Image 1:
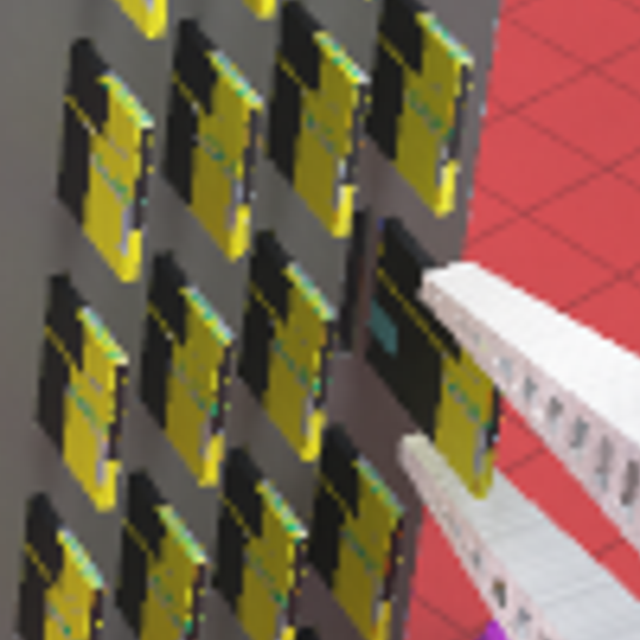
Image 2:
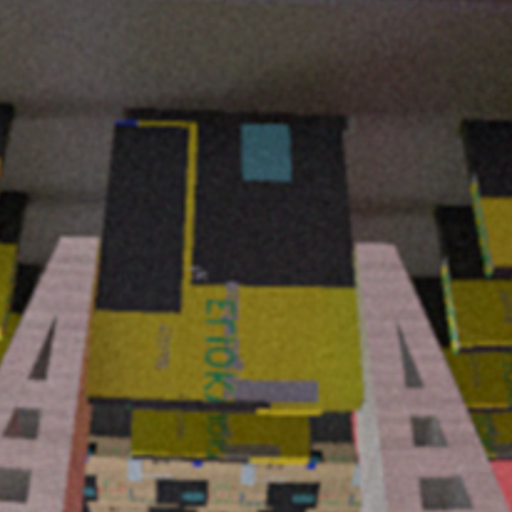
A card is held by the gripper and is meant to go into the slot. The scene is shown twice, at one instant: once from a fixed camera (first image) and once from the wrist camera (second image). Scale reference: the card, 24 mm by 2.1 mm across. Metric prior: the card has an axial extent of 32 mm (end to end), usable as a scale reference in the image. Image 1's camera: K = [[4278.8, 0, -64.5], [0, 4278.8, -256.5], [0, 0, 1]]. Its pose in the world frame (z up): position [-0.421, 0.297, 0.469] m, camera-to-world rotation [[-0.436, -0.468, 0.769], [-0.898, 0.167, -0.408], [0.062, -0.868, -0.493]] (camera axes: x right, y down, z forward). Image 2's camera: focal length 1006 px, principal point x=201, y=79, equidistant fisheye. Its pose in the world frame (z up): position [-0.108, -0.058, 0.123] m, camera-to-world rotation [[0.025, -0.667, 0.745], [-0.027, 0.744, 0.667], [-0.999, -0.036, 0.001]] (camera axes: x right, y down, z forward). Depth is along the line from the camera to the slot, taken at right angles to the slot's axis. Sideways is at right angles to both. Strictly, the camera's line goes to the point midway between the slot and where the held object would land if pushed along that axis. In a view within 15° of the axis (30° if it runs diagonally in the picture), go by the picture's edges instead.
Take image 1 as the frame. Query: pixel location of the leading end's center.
x=379, y=287

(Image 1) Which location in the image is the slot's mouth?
x=353, y=284

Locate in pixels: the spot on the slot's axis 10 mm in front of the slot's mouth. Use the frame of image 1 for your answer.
x=388, y=326

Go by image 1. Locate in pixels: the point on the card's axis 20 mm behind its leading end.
x=449, y=373

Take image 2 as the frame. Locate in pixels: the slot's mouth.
x=239, y=122

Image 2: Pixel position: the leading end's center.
x=228, y=129

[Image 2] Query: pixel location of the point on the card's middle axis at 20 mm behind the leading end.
x=226, y=289

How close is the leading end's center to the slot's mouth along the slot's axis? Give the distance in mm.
3.2 mm

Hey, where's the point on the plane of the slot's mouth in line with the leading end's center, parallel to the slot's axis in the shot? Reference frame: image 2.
x=228, y=107

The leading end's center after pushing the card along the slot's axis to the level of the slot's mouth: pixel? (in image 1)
x=368, y=273

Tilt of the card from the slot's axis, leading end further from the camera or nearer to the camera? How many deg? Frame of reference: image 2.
1° nearer
